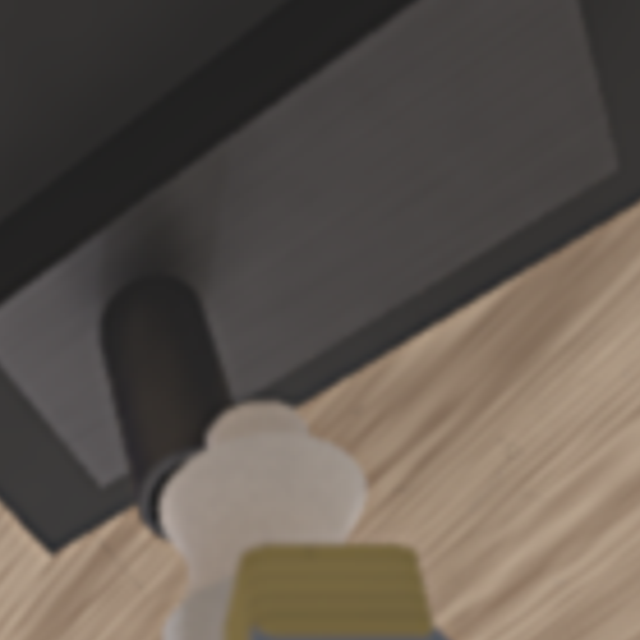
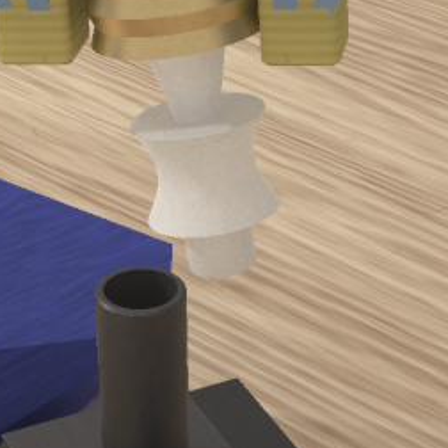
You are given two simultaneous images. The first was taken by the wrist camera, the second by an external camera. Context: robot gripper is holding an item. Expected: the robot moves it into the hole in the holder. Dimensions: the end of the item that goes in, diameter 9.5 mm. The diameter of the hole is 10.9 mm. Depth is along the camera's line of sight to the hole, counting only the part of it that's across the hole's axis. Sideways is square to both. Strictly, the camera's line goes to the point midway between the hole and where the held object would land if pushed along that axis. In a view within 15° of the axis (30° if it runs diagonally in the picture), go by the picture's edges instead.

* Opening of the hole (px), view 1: [198, 498]
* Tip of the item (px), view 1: [256, 437]
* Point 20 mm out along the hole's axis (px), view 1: [235, 632]
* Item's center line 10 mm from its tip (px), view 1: [262, 521]
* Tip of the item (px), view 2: [223, 264]
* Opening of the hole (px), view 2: [140, 289]
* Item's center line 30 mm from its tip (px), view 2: [187, 62]
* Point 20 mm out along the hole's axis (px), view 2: [136, 167]
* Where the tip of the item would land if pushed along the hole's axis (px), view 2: [223, 306]
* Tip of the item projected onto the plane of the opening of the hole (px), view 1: [242, 393]
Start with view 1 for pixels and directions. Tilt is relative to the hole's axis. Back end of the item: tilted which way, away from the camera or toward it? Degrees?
Away from the camera, 7°
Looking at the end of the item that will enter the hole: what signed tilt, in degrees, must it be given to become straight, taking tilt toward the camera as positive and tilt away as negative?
-7°
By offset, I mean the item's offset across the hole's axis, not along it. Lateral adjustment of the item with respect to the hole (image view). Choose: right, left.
Left
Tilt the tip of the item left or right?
Left
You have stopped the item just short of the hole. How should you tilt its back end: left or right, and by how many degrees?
Right, 10°
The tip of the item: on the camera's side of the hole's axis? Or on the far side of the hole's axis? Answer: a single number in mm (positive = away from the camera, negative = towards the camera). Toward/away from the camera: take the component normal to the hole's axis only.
-10.7
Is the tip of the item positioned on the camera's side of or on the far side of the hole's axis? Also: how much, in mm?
Camera's side, 10.7 mm
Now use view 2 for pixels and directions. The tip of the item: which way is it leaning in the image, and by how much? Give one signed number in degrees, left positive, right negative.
-9°
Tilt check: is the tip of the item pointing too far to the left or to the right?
right
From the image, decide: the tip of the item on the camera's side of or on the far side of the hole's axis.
Camera's side
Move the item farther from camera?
Yes
